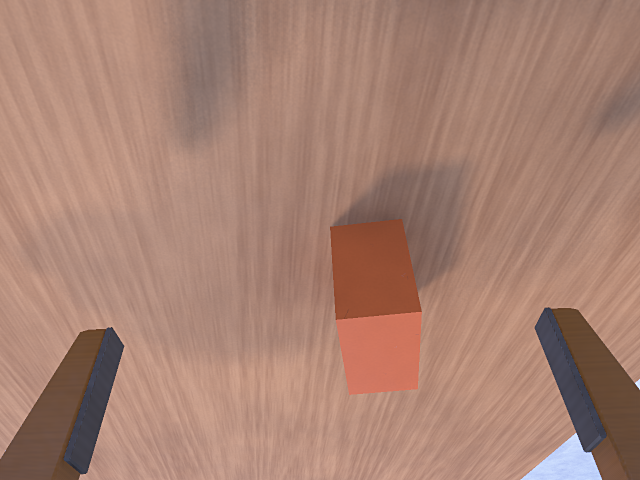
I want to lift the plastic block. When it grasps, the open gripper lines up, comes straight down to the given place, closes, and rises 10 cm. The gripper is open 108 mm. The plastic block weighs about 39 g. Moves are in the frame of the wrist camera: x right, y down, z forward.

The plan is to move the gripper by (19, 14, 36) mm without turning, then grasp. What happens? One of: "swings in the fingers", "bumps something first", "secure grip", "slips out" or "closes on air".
secure grip
